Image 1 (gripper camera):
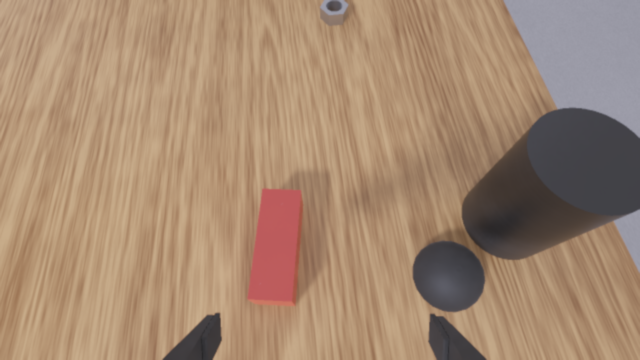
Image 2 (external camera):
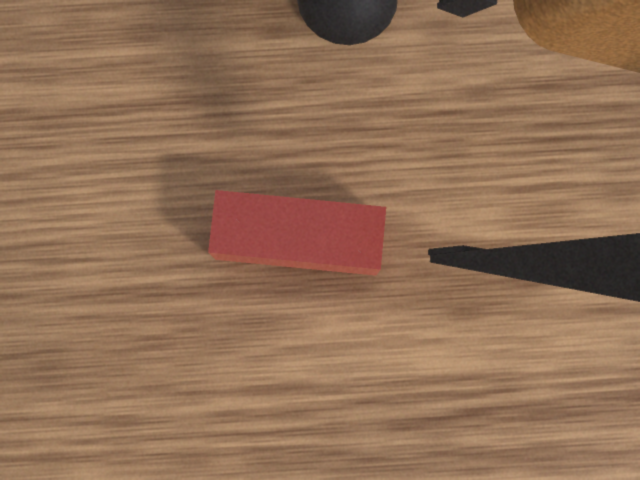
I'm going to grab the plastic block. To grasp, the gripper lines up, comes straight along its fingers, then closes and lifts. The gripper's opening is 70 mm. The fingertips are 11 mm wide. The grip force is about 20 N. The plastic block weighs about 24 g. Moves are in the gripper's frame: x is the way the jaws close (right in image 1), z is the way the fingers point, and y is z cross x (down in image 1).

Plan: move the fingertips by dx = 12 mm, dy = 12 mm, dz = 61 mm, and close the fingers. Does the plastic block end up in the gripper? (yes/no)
no
